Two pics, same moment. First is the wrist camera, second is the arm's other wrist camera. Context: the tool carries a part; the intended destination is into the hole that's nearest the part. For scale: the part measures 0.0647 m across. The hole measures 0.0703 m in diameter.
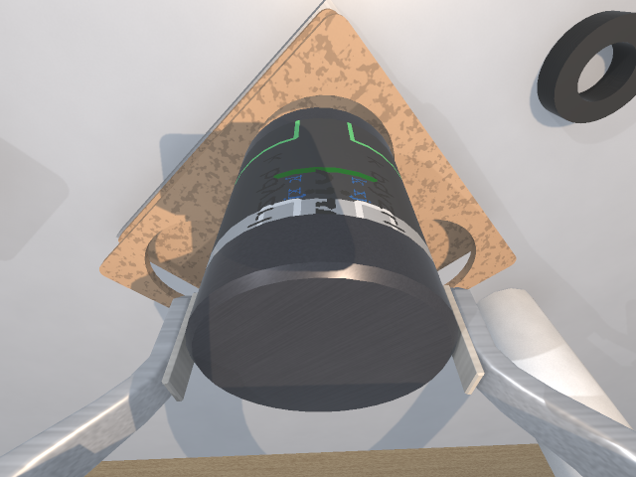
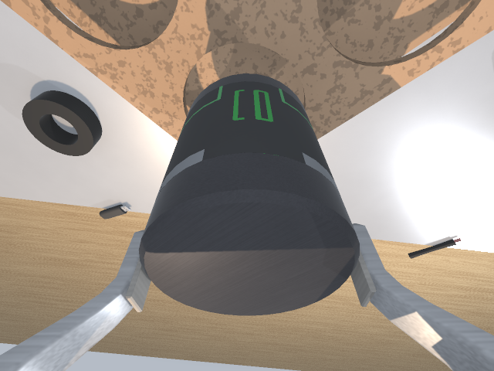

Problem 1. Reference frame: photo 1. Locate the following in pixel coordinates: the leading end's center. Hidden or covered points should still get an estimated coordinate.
x=318, y=182
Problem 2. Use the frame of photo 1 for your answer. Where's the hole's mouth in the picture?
x=322, y=171
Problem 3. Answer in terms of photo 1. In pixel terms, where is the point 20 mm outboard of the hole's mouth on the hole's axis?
x=326, y=193
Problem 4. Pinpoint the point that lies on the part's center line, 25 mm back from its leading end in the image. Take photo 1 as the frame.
x=319, y=218
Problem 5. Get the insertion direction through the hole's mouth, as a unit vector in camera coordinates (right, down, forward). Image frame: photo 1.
[-0.07, -0.62, 0.78]
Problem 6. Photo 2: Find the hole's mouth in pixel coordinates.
x=243, y=109
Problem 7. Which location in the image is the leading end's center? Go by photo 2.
x=247, y=134
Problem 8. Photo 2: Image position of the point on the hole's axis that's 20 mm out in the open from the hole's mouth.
x=241, y=128
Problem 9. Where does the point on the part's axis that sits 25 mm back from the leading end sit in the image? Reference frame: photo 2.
x=247, y=162
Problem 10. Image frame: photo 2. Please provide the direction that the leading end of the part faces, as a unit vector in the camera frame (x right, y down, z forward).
[-0.01, -0.66, 0.75]
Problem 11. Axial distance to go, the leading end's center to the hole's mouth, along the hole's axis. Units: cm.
1.86 cm
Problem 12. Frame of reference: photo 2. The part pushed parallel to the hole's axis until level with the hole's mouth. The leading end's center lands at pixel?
x=248, y=117
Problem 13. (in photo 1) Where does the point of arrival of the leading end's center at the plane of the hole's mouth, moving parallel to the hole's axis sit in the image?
x=315, y=163
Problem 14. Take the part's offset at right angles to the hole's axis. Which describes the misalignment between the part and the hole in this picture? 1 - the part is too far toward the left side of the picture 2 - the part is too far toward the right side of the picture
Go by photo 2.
2
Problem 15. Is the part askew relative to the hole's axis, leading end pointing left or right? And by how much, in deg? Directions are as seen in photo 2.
3 degrees left
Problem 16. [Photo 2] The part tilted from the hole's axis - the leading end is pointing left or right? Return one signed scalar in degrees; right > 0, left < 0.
-3
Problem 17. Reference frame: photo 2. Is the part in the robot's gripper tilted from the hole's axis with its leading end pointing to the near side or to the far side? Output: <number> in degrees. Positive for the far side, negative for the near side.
3
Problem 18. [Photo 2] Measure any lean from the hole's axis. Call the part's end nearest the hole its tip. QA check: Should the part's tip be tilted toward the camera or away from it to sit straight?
The tip should be tilted 3° toward the camera.
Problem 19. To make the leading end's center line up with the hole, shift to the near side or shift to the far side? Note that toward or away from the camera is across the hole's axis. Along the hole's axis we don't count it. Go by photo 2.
Near side
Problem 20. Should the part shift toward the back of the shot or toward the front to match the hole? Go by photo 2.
Toward the front
